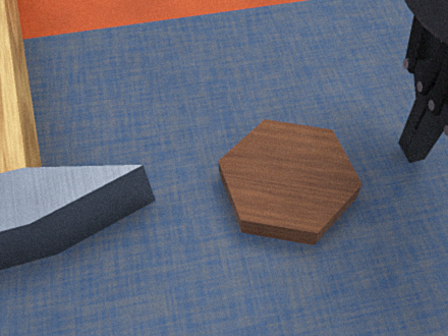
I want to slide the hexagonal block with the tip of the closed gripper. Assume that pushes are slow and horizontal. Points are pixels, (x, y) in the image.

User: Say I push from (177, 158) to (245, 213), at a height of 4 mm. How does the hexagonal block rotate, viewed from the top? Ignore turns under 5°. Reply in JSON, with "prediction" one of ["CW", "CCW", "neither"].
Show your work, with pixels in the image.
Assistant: In the image, it goes mostly right.
The center of mass is at (288, 179).
The push's line passes below the center of mass.
Pushing right, below the center of mass, turns it counterclockwise.
Answer: {"prediction": "CCW"}
